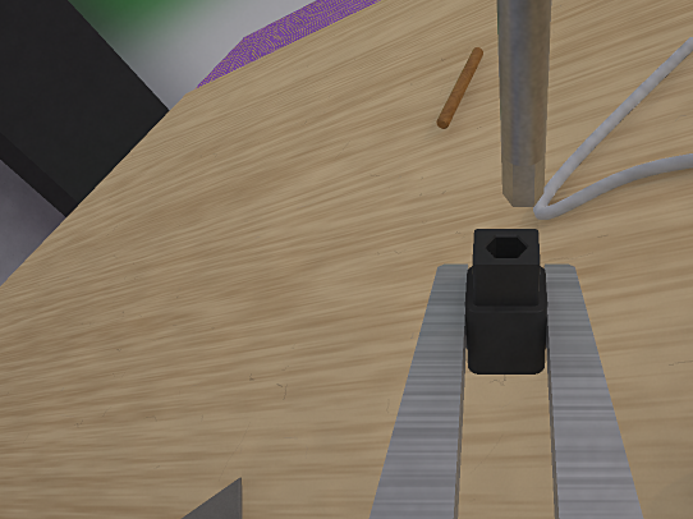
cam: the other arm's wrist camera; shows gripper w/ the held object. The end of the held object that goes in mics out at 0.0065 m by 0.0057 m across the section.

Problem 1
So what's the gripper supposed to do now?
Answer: Swing the held object's back end 16° away from the camera, pivoting on its tip. Shift the held object 2.7 mm left. Then guide it straight in.
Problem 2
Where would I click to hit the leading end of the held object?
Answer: [523, 195]
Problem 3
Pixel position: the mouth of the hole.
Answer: [506, 246]
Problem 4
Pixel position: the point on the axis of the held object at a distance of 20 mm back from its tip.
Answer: [523, 97]
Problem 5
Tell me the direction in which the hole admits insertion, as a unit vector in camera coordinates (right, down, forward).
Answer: [0.00, 0.78, 0.62]
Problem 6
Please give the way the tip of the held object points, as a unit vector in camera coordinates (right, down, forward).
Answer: [0.02, 0.58, 0.81]
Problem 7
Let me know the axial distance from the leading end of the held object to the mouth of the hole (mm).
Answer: 10.1
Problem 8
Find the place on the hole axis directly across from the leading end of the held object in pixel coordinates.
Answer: [506, 194]
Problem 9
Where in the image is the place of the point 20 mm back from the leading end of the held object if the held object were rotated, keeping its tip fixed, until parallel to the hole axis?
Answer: [525, 75]
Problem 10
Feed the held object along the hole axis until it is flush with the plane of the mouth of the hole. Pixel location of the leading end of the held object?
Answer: [522, 246]
